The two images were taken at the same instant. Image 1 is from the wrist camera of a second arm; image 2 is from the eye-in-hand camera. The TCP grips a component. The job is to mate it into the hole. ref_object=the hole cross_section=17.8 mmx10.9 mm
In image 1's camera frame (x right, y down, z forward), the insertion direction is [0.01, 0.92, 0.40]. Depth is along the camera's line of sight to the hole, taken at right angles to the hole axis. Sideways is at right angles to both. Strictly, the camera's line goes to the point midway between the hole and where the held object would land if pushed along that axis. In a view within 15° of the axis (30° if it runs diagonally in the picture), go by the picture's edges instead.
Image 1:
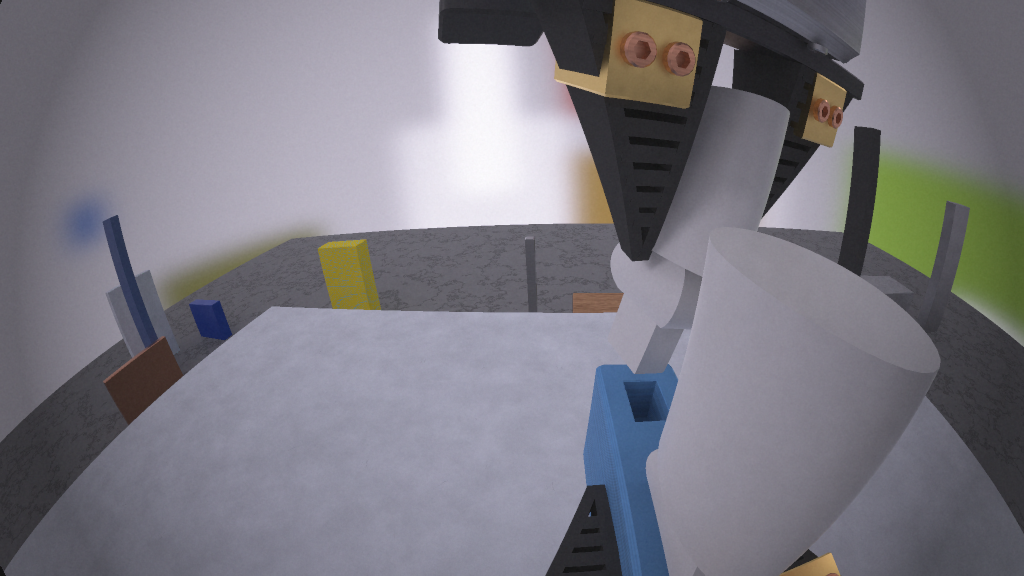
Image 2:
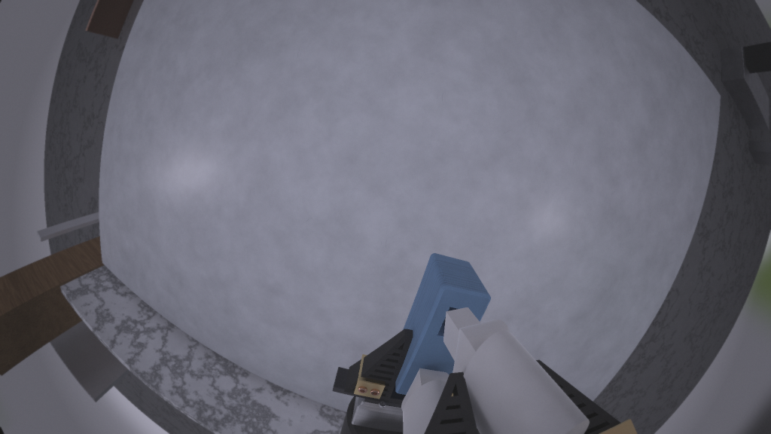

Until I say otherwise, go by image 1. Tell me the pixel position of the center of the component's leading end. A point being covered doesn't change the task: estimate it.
[634, 356]
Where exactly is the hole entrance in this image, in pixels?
[646, 399]
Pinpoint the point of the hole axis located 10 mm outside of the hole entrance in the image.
[653, 372]
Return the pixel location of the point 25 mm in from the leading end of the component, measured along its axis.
[665, 278]
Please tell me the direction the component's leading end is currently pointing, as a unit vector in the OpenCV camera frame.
[-0.22, 0.90, 0.38]
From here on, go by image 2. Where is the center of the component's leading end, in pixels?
[454, 323]
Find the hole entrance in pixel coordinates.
[453, 323]
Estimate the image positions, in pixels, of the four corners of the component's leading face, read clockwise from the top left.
[446, 311], [466, 307], [462, 335], [443, 339]
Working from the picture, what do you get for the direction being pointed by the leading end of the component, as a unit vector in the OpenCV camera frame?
[-0.19, -0.26, 0.95]
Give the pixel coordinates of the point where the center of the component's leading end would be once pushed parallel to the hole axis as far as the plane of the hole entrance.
[450, 311]
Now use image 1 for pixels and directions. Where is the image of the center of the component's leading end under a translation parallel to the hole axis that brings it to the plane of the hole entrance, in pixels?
[628, 385]
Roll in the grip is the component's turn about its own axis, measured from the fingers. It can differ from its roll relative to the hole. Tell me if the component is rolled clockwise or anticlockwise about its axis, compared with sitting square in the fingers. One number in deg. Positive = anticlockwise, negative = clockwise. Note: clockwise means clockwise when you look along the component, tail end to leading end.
0
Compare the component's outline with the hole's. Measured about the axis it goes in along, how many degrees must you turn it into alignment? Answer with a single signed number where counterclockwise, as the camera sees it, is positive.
-17 degrees
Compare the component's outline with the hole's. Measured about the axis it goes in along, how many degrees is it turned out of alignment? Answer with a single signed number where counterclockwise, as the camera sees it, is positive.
+17 degrees
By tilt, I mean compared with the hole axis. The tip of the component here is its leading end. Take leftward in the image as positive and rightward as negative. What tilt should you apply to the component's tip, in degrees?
-12°
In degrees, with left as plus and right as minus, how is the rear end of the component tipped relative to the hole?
-12°
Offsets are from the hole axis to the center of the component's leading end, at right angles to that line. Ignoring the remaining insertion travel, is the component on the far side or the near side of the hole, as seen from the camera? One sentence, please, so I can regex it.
It is on the far side.
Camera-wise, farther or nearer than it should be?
Farther
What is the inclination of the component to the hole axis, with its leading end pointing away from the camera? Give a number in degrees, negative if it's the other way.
-6
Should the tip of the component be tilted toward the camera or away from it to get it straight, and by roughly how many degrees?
Away from the camera, 6°
